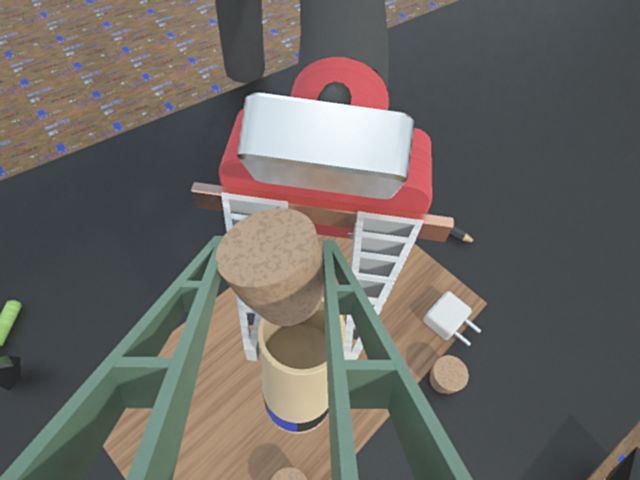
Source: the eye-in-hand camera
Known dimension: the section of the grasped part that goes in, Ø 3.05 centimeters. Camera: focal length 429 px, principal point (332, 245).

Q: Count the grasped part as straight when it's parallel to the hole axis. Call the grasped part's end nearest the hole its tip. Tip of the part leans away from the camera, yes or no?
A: No

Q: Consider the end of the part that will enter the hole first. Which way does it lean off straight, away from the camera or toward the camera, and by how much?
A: Toward the camera, 8°

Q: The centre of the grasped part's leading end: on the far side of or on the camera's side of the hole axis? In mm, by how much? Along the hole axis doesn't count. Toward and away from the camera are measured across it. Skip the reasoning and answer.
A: Far side, 3.1 mm

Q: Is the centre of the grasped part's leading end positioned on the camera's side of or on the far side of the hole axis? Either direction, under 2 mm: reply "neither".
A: Far side

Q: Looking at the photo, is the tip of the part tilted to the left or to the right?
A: To the right.

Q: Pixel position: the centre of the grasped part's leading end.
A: (290, 297)

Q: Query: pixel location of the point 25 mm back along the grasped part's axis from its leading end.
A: (268, 251)

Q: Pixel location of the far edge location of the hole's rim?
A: (303, 296)

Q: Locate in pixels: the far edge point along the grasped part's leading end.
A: (292, 271)

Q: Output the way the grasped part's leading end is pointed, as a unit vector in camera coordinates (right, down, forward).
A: [0.20, 0.66, 0.73]

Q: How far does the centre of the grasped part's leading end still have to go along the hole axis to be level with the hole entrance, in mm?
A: 22.1 mm

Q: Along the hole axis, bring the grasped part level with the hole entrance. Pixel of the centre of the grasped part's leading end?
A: (290, 323)

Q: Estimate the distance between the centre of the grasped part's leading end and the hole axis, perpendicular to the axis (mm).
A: 5.7 mm
